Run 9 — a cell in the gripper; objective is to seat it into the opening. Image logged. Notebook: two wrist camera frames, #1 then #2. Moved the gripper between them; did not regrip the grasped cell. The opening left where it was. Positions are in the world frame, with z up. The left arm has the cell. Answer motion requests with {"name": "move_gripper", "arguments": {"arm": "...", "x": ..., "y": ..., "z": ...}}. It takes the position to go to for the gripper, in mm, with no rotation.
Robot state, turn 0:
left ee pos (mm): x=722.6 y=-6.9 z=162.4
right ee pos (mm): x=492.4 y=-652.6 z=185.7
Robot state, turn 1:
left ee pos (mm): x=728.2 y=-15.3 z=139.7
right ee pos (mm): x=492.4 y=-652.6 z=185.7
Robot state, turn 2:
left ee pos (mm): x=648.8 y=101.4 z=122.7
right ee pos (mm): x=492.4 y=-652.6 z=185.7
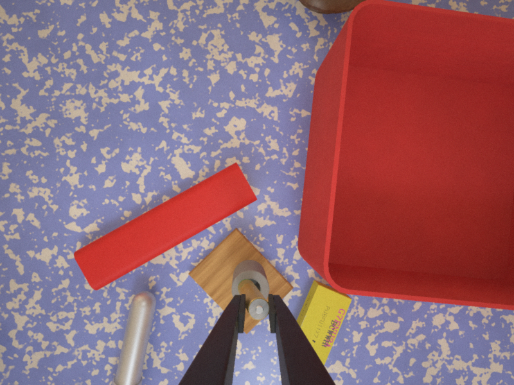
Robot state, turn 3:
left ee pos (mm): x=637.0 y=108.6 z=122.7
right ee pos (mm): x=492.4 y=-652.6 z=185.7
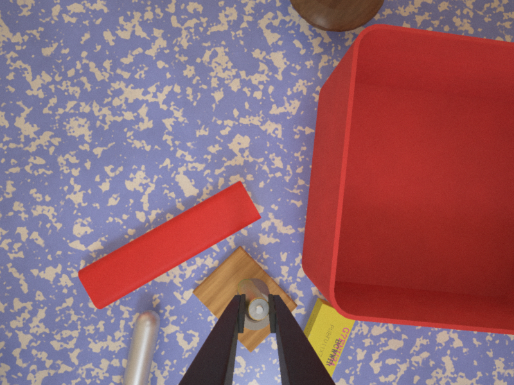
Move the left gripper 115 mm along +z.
{"name": "move_gripper", "arguments": {"arm": "left", "x": 637.0, "y": 108.6, "z": 237.7}}
